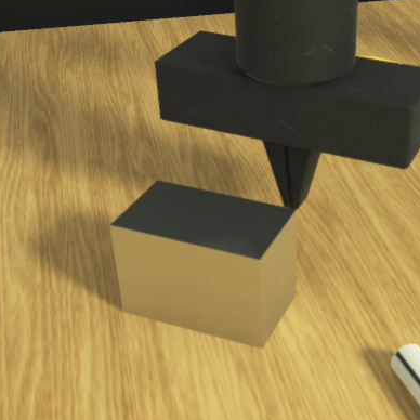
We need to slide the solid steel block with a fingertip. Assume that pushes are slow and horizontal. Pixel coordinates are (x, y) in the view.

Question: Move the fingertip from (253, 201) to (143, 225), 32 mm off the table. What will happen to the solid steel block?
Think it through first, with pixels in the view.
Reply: In the view, it goes mostly left.
The center of mass is at (208, 261). Projected to the push's height, it's at (207, 252).
The push's line passes above the center of mass.
Pushing left, above the center of mass, turns it counterclockwise.
Answer: It slides, and turns counterclockwise by about 25° (seen from above).
